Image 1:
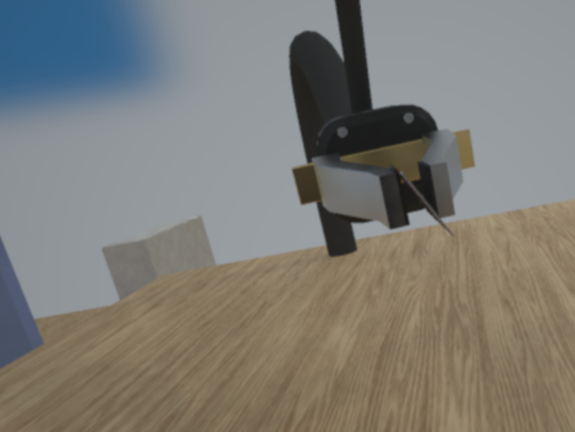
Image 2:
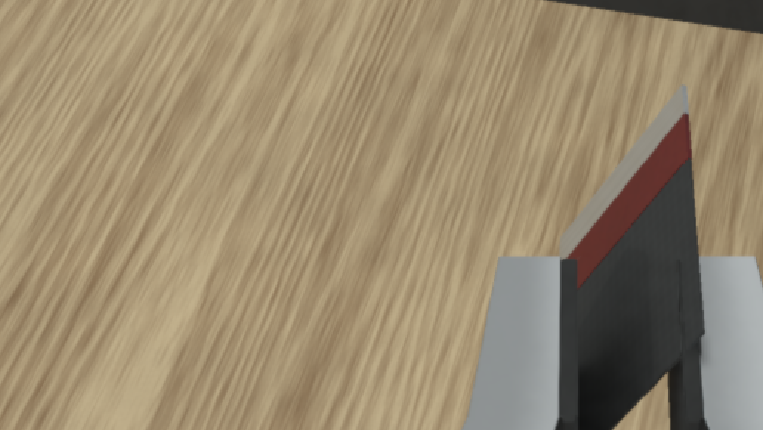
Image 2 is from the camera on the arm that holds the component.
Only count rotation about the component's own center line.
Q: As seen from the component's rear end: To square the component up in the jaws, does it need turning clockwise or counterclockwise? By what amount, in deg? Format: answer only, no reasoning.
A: Counterclockwise, 28 degrees
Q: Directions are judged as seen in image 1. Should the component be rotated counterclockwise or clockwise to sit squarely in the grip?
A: Clockwise
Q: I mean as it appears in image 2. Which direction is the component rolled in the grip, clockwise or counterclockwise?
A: Clockwise
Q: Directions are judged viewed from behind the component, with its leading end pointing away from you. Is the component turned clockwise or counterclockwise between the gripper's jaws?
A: Clockwise
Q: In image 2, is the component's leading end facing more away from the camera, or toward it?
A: Away
